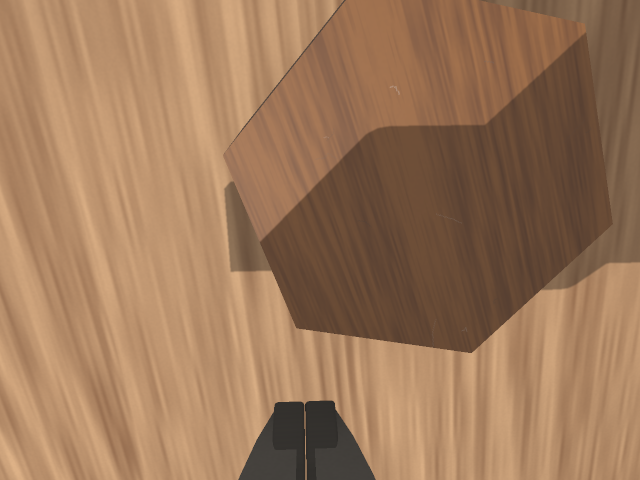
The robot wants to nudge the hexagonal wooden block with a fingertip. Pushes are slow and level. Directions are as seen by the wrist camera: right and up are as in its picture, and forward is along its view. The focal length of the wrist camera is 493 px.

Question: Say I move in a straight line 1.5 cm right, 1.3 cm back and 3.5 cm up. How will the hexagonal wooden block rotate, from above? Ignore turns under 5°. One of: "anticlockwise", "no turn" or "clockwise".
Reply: no turn

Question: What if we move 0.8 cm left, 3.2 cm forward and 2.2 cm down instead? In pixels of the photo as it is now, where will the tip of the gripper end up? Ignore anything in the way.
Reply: (280, 450)

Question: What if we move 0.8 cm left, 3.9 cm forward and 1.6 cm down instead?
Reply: (282, 424)

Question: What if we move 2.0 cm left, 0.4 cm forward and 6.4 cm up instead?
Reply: (224, 147)
